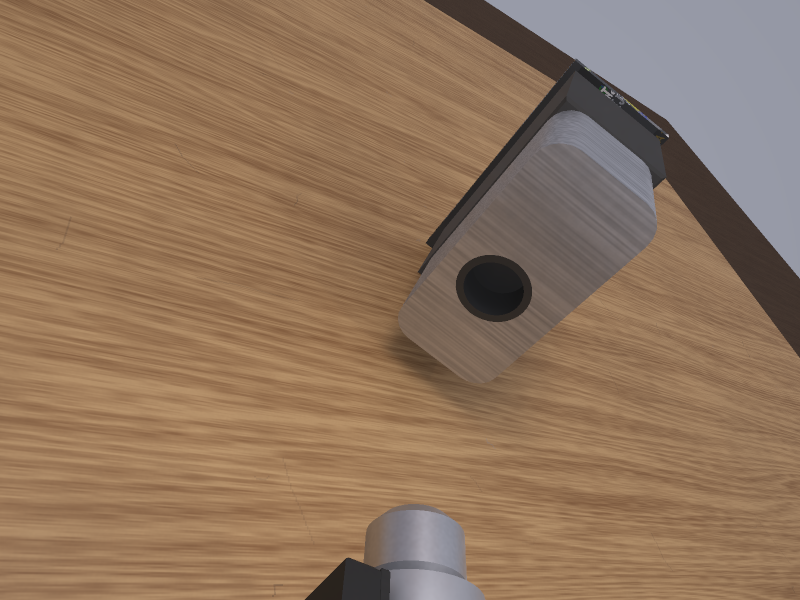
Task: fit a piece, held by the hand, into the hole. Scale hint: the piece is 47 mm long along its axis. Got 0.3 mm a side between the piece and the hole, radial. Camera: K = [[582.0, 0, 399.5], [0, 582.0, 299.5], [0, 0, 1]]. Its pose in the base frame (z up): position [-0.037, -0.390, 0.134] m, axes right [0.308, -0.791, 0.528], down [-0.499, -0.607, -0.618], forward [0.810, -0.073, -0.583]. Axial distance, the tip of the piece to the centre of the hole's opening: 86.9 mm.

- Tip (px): (415, 521)
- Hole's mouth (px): (493, 289)
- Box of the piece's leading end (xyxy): [382, 503, 449, 538]
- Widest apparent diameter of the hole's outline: 61 px
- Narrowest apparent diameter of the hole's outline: 52 px
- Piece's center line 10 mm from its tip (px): (414, 577)
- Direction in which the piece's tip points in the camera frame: [0.04, -0.65, 0.76]
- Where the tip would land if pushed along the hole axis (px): (497, 291)
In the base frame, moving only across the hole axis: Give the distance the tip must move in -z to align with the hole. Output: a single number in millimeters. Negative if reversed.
0.4
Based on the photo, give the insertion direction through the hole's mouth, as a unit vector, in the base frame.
[1.00, 0.00, 0.00]
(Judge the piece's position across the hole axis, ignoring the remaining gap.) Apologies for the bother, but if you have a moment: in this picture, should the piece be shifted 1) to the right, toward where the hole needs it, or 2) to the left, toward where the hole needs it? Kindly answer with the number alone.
2
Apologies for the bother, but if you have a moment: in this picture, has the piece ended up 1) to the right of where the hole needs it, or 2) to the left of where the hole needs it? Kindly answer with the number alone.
1
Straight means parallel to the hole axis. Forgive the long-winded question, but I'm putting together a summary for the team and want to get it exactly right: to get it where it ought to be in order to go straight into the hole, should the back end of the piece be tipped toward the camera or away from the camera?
Toward
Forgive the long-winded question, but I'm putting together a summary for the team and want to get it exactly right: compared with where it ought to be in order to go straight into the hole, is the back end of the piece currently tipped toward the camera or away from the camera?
Away
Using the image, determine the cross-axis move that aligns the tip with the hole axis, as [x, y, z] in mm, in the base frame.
[0.0, 1.3, -0.4]
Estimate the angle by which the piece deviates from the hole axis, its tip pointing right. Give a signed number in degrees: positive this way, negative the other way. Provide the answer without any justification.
-17.2
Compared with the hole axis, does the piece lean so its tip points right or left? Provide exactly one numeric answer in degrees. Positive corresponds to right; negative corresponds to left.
-17.2
